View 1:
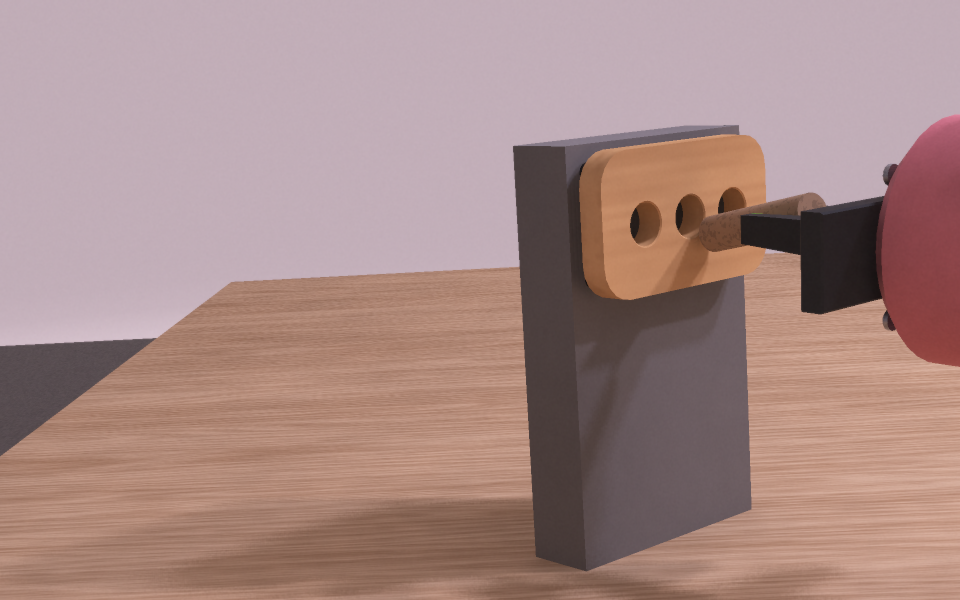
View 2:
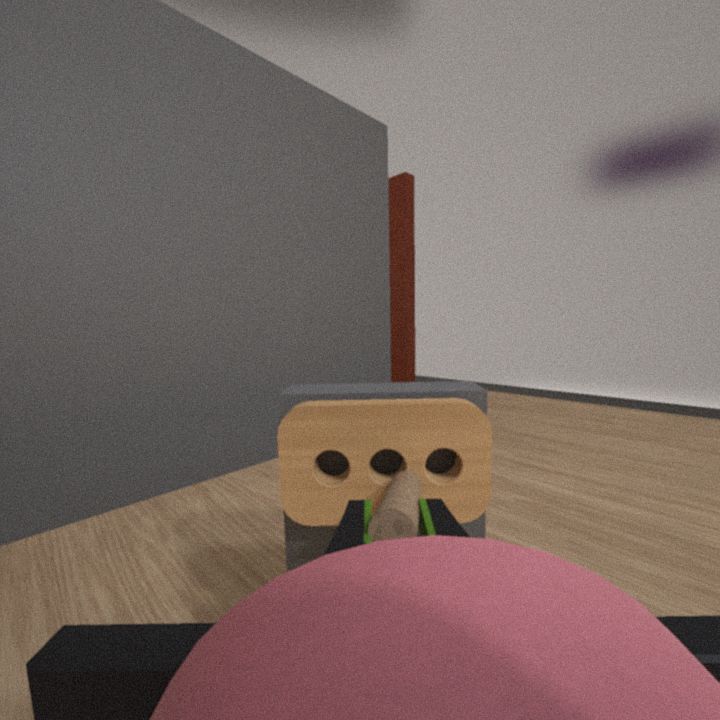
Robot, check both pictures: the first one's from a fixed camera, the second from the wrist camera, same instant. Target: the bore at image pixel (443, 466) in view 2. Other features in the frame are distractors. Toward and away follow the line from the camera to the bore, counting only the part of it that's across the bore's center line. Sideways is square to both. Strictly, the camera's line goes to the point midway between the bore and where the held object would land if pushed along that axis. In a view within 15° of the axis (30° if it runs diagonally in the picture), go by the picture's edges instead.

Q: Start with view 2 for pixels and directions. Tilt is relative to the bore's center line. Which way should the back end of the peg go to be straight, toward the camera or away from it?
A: Away from the camera, by 15°.

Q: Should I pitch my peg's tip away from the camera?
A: No.

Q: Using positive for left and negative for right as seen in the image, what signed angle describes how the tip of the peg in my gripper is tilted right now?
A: -5°

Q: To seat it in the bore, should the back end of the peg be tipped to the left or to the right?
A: right

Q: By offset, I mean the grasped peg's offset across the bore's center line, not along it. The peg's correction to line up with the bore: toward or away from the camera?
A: Toward

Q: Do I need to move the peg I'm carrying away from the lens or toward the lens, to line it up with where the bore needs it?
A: I need to move it toward the lens.

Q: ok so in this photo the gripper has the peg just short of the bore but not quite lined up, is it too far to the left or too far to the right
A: too far to the left

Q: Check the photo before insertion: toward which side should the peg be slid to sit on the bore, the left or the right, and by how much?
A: The right, 13 mm

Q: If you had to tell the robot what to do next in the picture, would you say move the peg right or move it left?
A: I'd say move it right.
